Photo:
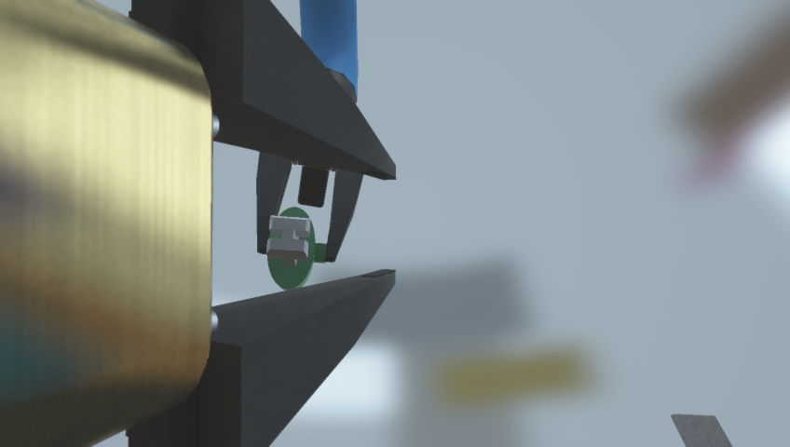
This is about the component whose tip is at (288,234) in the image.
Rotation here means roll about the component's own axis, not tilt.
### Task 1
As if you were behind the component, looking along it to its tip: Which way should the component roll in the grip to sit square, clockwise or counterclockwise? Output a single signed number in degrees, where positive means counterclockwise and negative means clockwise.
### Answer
4
